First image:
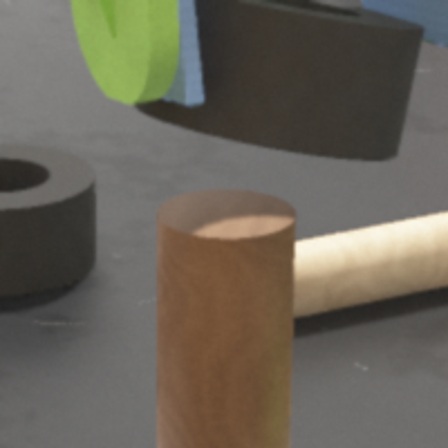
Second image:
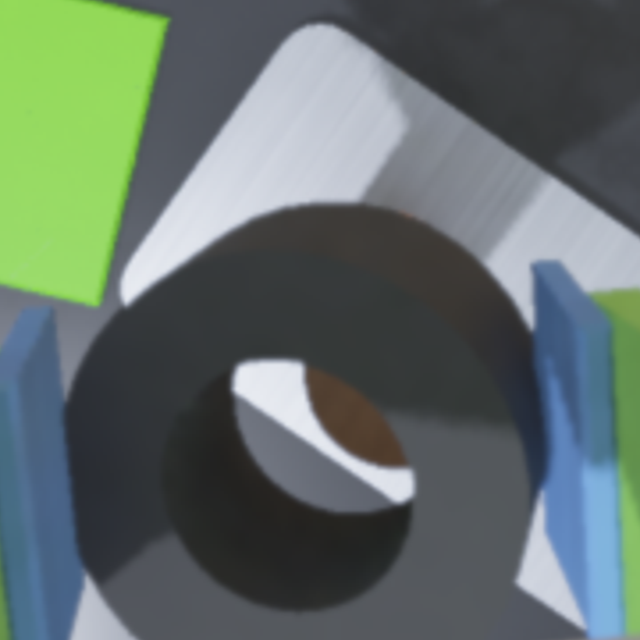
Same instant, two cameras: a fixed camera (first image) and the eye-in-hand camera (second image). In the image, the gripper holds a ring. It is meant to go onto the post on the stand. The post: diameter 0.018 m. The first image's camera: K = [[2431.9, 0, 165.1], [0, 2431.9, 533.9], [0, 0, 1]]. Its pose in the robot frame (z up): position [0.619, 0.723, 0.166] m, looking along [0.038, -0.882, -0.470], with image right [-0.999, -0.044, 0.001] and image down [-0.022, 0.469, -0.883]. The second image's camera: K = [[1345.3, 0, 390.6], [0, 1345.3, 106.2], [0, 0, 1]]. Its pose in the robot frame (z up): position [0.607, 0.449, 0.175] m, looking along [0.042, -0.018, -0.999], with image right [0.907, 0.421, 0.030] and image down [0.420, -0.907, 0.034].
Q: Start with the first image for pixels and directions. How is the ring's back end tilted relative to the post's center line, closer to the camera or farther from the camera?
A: Farther
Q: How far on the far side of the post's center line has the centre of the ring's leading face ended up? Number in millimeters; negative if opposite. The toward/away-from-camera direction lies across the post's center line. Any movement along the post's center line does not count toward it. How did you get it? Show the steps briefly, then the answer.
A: The first image: leading end at (264, 130), post at (226, 213)
The second image: leading end at (342, 405), post at (402, 372)
Let g be the gap along the axis, d the offset away from the first image's camera, and s the offset to the right in the first image
s ≈ 4.7 mm
In the first image it looks 10.6 mm out along the axis: 0.94 g + 0.35 d = 10.6
In the second image it looks 1.8 mm out along the axis: 0.23 g + 0.81 d - 0.54 s = 1.8
Solving: g = 10.4 mm, d = 2.4 mm
So: 2.4
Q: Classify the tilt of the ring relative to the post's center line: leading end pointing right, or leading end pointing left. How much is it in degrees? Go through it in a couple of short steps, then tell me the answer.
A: Leading end at (264, 130)
10 mm back along its center line: (280, 52)
If it were straight, that would be at (266, 54)
The difference has a component of 13.7 px right
At about 7.9 px/mm, that's 13.7 / 7.9 = 1.7 mm
Its back end leans asin(1.7 / 10) = 10° that way, so its leading end points left
So: Left, 10°
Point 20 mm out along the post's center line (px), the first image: (228, 62)
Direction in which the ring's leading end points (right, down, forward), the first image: [-0.18, 0.94, 0.28]
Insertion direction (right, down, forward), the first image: [0.00, 0.88, 0.47]
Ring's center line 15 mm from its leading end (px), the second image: (290, 480)
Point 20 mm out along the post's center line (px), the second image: (412, 434)
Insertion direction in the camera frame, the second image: [-0.03, -0.03, 1.00]
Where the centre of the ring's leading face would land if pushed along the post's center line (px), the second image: (343, 376)
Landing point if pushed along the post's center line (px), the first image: (263, 206)
